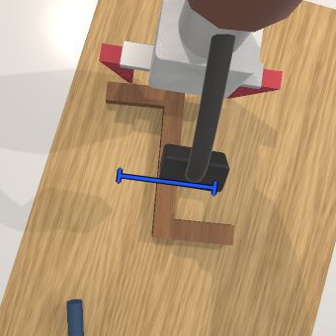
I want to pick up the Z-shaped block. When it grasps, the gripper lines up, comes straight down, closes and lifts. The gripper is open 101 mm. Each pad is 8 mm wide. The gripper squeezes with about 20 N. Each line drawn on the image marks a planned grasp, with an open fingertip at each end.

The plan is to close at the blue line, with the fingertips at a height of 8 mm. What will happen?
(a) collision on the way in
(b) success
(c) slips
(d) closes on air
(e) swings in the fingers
b
